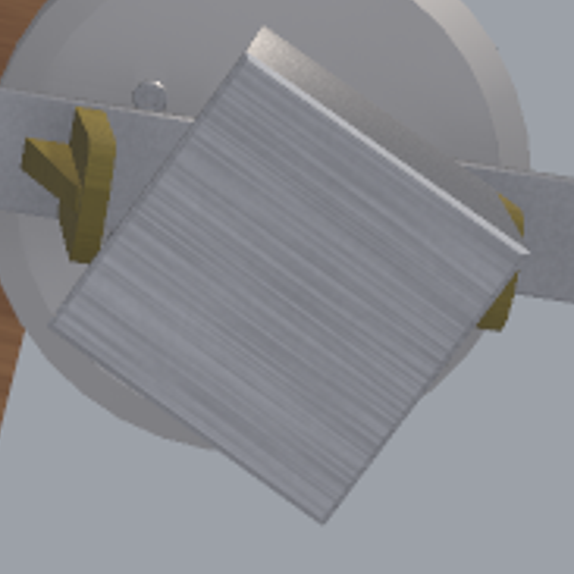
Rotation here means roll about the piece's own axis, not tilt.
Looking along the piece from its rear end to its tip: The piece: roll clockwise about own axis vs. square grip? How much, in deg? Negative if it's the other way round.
-26.2

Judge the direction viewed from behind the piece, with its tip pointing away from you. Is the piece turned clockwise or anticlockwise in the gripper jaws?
Anticlockwise

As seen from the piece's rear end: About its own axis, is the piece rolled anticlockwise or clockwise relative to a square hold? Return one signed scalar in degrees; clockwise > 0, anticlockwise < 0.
-26.2

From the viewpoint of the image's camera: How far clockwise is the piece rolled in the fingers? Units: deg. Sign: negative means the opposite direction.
26.2
